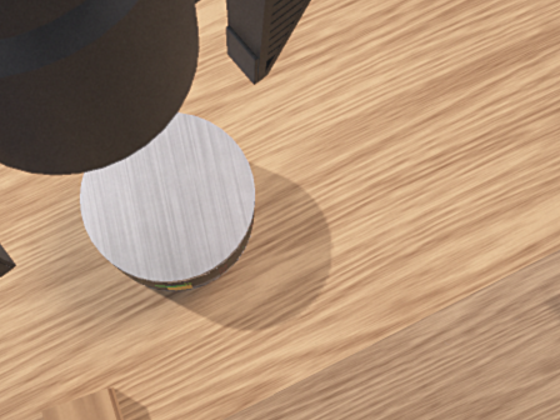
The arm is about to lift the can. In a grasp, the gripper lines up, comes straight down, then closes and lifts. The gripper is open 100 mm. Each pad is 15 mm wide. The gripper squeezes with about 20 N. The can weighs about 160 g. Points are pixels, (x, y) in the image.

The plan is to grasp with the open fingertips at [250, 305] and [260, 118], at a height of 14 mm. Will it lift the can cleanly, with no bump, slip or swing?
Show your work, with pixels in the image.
Way in: clear.
The fingers overlap it by 21 mm from their tips.
They meet a corner or a slope.
That's too steep for friction to hold.
Answer: No.
